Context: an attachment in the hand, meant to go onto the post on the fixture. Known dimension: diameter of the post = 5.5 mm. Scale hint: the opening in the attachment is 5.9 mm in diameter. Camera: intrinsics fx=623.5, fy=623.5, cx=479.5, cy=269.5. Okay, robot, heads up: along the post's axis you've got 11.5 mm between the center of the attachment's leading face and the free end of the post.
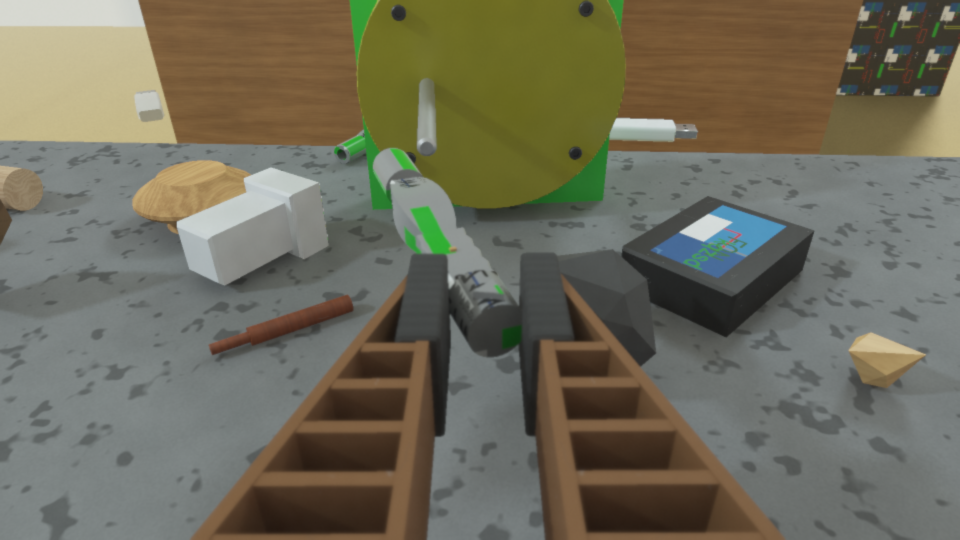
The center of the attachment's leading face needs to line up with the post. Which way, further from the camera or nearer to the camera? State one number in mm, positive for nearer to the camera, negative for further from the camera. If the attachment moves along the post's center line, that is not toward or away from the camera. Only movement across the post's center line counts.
+1.6
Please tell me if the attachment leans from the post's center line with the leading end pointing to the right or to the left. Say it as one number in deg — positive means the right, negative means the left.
-15
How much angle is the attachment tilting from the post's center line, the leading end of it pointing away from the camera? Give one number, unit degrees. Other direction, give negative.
+3
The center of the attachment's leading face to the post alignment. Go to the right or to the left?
right
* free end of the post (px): (426,148)
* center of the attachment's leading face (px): (391,165)
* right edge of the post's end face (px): (433,148)
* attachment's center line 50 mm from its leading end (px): (447,252)
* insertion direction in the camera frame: [-0.07, -0.52, 0.85]
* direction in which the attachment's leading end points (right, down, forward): [-0.33, -0.48, 0.81]
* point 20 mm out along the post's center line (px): (426,176)
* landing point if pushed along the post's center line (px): (393,150)
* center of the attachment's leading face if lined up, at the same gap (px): (426,163)
